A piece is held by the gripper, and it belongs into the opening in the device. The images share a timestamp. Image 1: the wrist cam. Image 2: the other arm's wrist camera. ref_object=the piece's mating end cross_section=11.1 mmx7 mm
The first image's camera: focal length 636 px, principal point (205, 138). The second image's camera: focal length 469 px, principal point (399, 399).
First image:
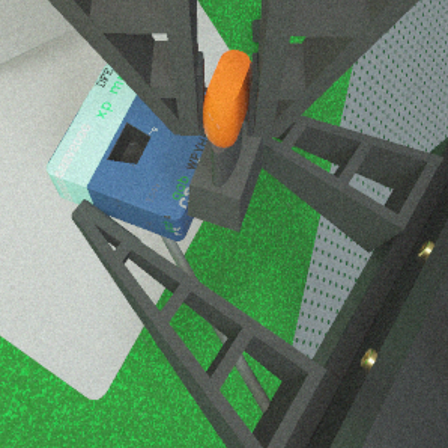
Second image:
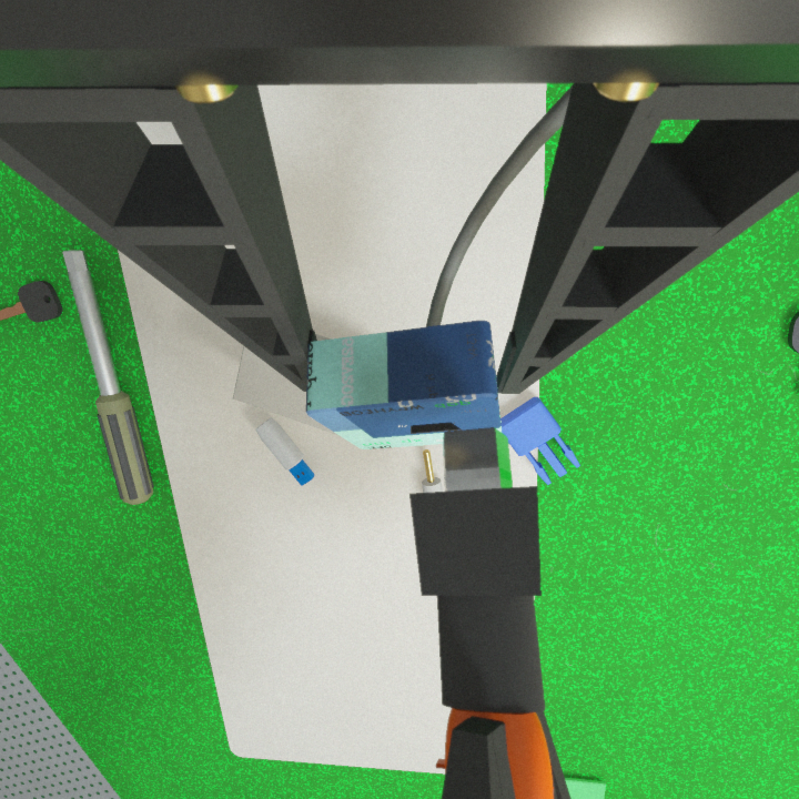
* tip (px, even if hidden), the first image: (225, 205)
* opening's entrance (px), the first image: (130, 145)
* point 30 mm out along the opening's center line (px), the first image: (115, 82)
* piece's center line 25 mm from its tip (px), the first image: (227, 156)
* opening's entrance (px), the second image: (433, 428)
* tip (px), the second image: (471, 434)
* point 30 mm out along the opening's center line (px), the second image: (440, 561)
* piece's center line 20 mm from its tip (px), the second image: (481, 563)
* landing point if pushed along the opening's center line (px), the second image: (467, 378)
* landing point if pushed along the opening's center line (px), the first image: (225, 220)

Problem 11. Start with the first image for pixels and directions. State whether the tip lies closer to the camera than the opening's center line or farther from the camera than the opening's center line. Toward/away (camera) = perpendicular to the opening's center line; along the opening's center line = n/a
closer

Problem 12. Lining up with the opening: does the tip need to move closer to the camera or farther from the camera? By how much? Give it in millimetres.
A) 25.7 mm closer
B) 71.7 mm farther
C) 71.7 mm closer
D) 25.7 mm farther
D

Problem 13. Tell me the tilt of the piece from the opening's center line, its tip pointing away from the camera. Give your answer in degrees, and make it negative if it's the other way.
0

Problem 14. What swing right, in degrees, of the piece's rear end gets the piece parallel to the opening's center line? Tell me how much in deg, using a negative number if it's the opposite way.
0

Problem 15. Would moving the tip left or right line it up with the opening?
left

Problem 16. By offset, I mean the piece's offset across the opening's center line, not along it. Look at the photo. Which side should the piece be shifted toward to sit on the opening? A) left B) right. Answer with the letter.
A

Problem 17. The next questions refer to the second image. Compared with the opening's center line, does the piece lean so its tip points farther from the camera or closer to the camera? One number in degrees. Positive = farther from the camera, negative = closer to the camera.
0

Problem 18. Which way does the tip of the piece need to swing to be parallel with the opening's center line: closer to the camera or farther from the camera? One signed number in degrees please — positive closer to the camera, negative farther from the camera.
0
